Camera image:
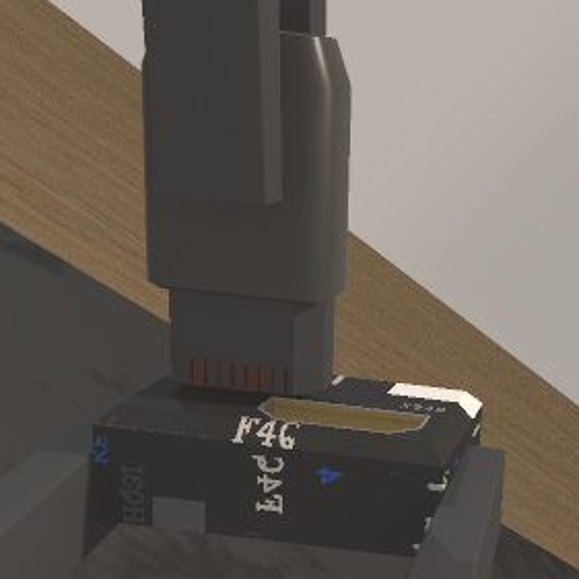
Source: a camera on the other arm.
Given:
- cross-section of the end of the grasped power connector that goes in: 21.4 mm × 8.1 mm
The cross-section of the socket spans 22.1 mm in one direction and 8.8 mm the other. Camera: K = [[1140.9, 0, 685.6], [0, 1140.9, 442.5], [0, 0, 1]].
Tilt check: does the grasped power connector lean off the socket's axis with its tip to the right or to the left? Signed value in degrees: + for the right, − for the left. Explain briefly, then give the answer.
Tip at (249,383)
20 mm back along its center line: (249,244)
If it were straight, that would be at (249,244)
The difference has a component of 0.5 px to the left
At about 7.8 px/mm, that's 0.5 / 7.8 = 0.1 mm
Its rear end leans asin(0.1 / 20) = 0° that way
Final answer: 0
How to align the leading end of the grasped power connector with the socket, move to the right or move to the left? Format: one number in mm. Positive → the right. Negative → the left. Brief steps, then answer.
Tip at (249,383), socket at (341,416)
Gap along the axis ≈ 1.9 mm
Pushed straight in, it lands at (249,395)
Its miss has a component of 93.1 px to the left
Scale that way ≈ 7.44 px/mm
Offset = 93.1 / 7.44 = 12.5 mm
Final answer: 12.5
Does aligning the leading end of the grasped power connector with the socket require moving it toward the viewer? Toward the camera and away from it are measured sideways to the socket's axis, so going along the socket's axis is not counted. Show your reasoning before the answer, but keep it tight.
Tip at (249,383), socket at (341,416)
Gap along the axis ≈ 1.9 mm
Pushed straight in, it lands at (249,395)
Its miss has a component of 18.2 px away from the viewer
Scale that way ≈ 2.2 px/mm
Offset = 18.2 / 2.2 = 8.3 mm
Final answer: yes
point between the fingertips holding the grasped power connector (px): (246,188)
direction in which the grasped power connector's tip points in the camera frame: [-0.12, 0.94, 0.32]
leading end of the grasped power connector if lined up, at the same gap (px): (342,403)
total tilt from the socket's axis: 0 deg
